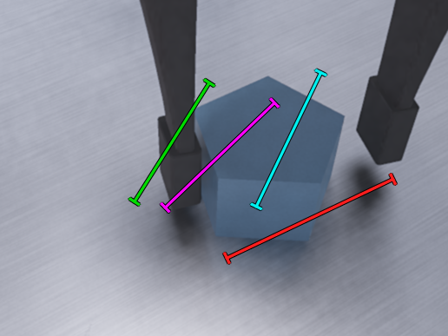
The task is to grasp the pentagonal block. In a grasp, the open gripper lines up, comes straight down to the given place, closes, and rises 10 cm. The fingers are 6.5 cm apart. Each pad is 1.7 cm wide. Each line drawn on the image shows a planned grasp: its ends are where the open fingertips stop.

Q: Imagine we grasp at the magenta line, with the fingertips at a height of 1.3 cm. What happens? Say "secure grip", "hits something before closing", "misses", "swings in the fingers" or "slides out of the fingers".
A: secure grip
